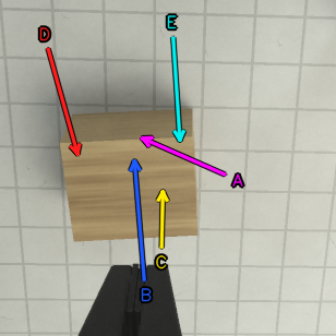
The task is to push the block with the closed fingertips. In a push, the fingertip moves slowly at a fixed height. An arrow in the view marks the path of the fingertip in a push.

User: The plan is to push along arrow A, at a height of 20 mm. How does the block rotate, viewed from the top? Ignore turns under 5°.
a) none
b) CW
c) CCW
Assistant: c

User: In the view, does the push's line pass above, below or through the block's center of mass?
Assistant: Above it

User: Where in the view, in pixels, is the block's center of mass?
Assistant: (134, 173)

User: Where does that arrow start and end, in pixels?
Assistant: From (224, 174) to (142, 138)
